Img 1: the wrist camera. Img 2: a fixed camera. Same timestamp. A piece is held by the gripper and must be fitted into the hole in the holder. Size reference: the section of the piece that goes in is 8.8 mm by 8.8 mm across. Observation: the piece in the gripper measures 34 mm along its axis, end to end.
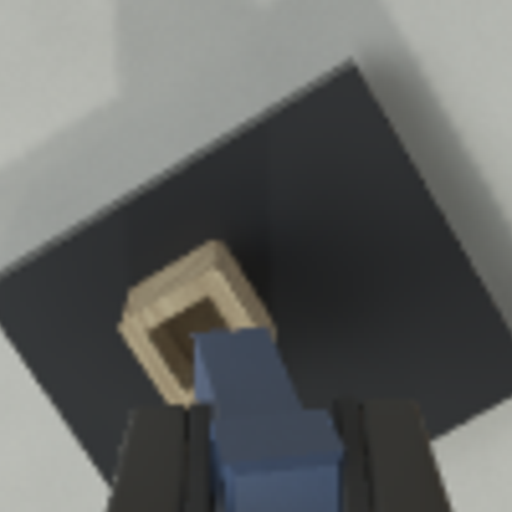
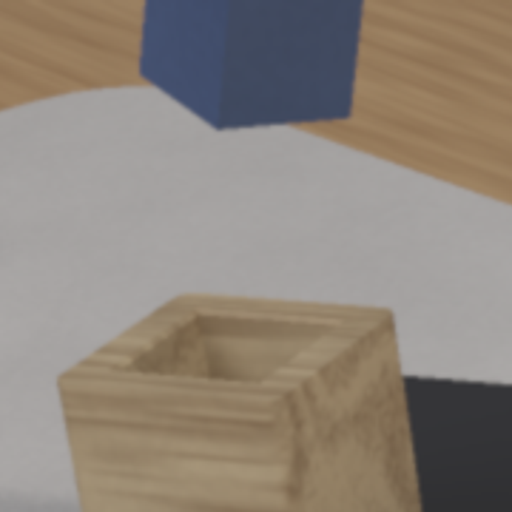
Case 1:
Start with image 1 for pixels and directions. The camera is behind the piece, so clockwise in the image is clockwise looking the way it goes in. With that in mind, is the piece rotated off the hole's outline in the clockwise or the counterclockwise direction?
It's rotated off in the clockwise direction.

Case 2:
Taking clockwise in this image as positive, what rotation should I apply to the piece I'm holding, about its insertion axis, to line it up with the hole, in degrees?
-29°

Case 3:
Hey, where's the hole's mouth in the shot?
[197, 344]

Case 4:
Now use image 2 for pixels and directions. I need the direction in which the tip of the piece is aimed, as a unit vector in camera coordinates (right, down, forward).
[-0.18, 0.86, 0.48]

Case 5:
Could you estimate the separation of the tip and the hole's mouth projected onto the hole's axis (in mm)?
13.5 mm

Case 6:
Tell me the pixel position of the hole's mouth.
[227, 344]

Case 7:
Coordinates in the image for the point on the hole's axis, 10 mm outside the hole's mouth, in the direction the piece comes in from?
[200, 180]

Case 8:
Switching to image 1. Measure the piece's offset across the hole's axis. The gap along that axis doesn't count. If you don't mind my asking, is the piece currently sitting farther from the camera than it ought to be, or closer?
closer

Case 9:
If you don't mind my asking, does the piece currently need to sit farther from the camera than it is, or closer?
farther

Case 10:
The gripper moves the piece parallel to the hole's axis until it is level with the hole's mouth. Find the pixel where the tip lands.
[232, 330]

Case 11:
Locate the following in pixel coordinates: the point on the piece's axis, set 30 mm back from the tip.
[279, 494]

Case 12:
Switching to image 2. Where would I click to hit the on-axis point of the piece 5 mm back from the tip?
[252, 13]

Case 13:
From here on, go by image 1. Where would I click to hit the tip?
[230, 362]

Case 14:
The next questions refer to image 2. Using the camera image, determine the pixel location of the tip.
[244, 96]

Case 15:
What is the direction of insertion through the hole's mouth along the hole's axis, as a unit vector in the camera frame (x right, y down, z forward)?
[0.06, 0.88, 0.47]

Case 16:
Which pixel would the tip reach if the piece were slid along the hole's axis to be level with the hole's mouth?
[279, 316]

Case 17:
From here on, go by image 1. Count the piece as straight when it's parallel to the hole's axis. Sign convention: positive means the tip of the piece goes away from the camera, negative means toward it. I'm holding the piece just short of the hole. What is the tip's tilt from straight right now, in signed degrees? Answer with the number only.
-9

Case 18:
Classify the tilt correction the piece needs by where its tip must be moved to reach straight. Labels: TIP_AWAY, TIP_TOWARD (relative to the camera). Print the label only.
TIP_AWAY

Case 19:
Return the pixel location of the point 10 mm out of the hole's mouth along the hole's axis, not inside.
[194, 368]

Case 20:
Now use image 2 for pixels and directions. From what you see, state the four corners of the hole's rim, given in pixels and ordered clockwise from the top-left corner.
[113, 368], [198, 310], [338, 321], [257, 381]
